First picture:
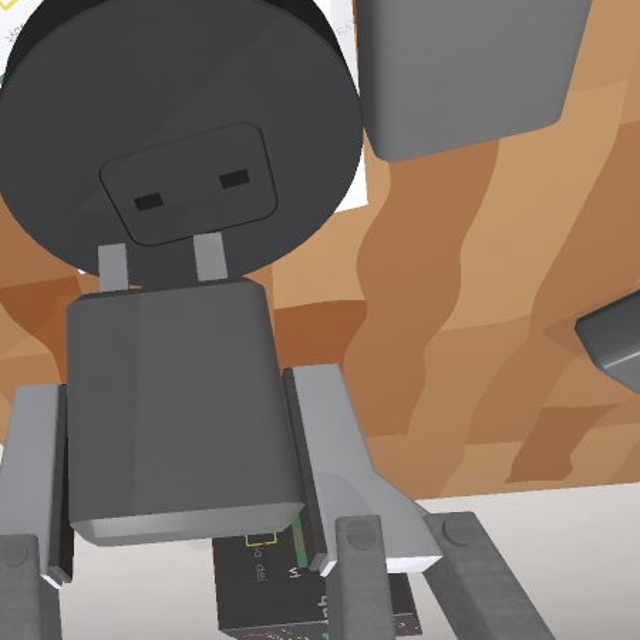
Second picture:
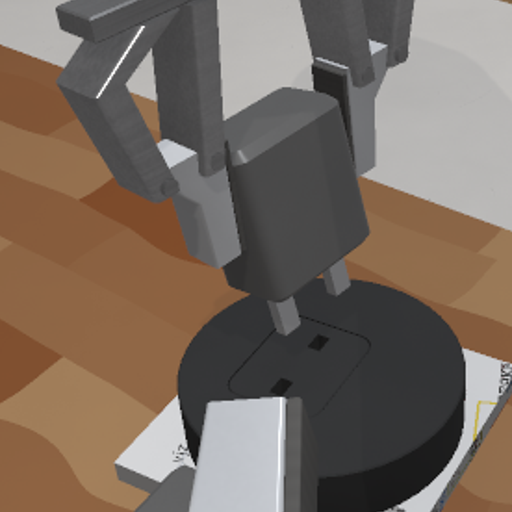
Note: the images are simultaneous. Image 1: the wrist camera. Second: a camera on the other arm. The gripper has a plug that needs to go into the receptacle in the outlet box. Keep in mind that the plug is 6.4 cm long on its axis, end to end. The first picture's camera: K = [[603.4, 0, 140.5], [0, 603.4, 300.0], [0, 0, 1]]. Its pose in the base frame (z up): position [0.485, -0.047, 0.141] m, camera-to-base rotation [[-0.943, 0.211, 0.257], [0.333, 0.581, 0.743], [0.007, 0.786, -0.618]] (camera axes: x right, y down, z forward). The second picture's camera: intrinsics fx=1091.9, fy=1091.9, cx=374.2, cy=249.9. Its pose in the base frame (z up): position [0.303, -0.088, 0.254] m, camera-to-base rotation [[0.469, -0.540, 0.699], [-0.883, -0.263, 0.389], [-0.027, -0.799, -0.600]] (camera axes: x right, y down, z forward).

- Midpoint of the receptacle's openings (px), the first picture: (190, 190)
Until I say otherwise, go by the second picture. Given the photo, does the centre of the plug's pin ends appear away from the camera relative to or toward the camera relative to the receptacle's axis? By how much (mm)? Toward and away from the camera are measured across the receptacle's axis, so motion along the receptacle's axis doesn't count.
Away, 5.9 mm
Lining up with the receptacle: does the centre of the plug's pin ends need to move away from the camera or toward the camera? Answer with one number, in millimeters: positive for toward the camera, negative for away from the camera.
5.9
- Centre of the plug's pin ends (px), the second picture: (315, 309)
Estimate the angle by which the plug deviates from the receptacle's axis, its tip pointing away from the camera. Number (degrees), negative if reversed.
-7
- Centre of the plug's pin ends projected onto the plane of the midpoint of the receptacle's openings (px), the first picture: (157, 195)
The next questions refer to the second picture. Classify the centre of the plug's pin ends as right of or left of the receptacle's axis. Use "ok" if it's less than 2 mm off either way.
Right
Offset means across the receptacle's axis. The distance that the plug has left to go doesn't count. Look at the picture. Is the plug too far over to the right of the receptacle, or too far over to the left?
right
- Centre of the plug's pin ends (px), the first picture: (159, 242)
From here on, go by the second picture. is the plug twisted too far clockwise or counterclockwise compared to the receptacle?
clockwise
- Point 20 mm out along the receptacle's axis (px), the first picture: (196, 250)
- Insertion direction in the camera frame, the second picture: [0.03, 0.80, 0.60]
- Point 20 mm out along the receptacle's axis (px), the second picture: (295, 314)
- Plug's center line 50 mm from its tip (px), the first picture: (181, 459)
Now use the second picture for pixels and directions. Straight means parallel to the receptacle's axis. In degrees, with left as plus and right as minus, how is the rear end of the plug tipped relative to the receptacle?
+10°
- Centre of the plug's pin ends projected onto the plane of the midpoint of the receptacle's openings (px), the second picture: (318, 349)
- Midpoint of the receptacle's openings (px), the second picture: (300, 364)
